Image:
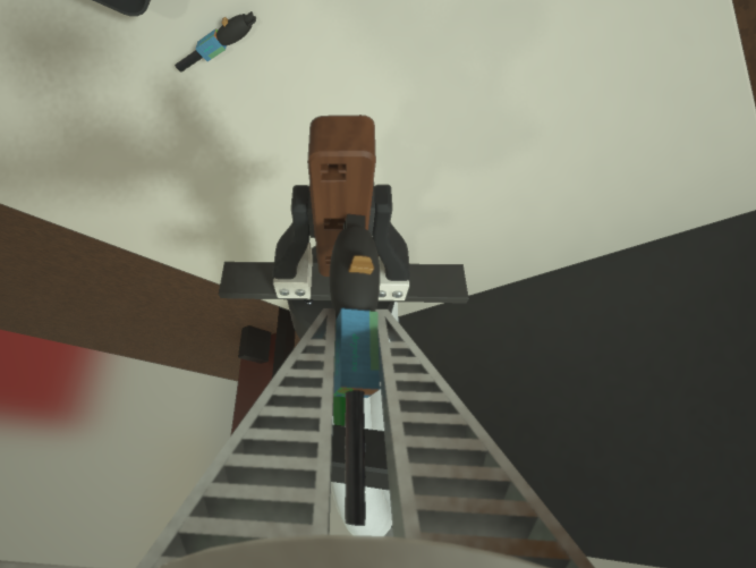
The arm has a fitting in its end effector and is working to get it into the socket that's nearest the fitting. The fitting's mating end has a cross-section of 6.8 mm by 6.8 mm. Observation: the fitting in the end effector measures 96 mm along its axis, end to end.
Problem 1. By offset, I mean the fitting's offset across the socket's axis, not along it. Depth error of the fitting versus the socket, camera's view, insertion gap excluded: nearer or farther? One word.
nearer
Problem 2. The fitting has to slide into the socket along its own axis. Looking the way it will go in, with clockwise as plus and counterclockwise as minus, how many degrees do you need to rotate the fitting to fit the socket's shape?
-10.0°
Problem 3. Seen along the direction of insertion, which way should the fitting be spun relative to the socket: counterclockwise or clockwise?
It should be spun counterclockwise.
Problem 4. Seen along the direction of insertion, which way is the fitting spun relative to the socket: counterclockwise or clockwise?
It's spun clockwise.
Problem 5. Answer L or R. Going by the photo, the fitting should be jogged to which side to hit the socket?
L
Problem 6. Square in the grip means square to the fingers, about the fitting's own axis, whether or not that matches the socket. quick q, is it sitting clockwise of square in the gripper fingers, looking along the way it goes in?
yes
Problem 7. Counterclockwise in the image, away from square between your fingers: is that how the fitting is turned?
No
